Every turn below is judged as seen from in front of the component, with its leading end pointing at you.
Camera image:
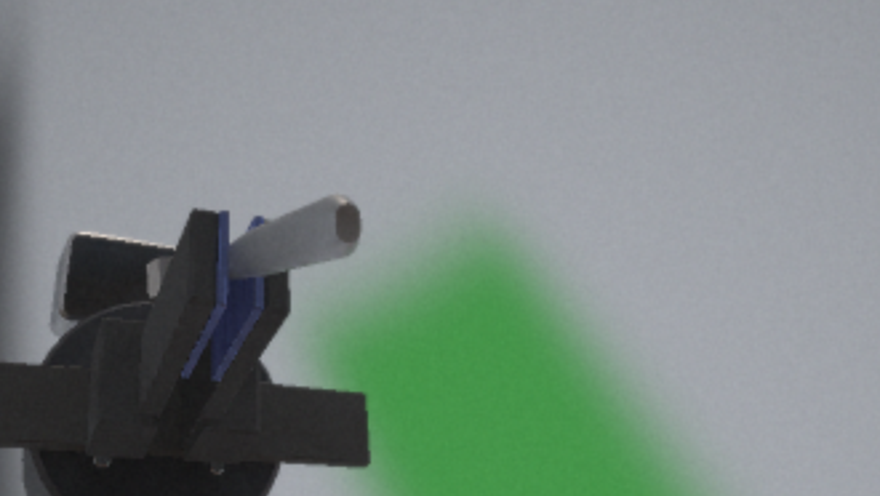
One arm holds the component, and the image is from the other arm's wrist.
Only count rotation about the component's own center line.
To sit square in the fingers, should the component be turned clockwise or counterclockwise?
Clockwise
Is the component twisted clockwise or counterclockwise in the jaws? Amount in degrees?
12 degrees counterclockwise
